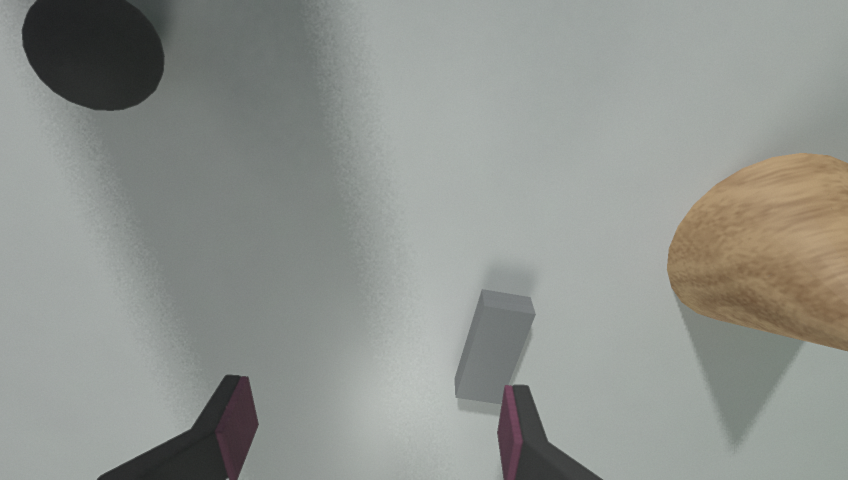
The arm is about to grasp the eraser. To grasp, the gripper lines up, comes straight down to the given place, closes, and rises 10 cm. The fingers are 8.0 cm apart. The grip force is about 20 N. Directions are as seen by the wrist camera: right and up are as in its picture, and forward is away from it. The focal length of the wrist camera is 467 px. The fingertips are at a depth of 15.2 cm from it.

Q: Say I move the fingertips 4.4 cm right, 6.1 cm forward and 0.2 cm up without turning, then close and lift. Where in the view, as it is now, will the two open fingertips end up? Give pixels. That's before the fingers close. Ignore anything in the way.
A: (400, 350) and (575, 356)

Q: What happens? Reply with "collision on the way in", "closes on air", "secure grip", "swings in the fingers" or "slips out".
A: secure grip

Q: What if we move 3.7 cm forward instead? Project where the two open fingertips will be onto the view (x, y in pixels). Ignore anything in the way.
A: (287, 369) and (485, 376)

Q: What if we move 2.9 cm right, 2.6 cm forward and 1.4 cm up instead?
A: (356, 339) and (566, 346)

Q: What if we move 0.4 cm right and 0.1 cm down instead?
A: (266, 404) and (512, 413)
